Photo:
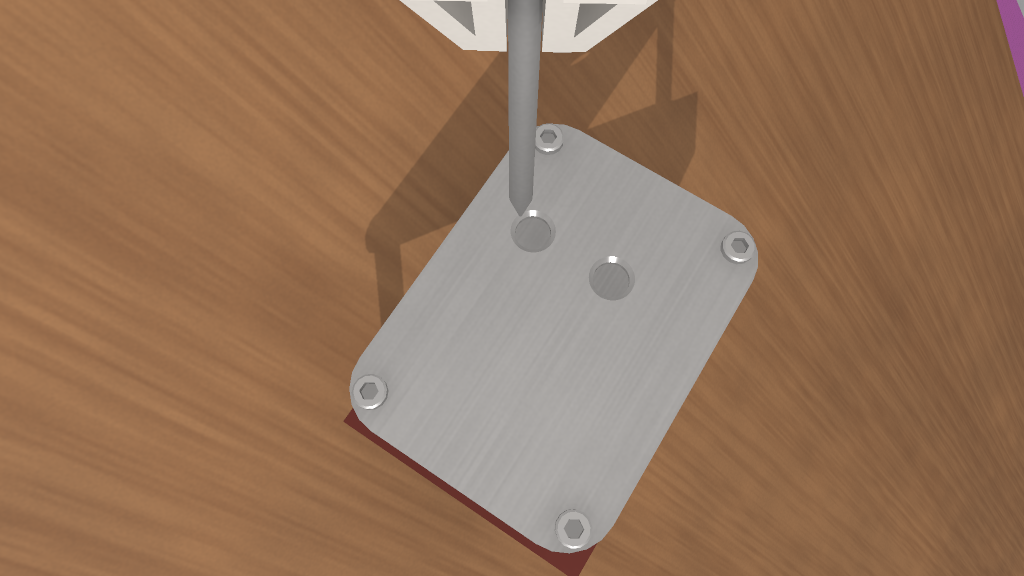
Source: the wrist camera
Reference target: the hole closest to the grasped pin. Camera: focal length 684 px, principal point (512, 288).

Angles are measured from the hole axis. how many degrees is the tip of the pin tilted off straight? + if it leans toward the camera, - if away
+8°
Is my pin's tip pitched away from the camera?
No.
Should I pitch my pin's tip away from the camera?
Yes.
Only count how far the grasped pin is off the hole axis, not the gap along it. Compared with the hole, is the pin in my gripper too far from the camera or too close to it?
It's too far from the camera.
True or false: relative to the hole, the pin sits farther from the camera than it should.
True
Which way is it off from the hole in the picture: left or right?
Left
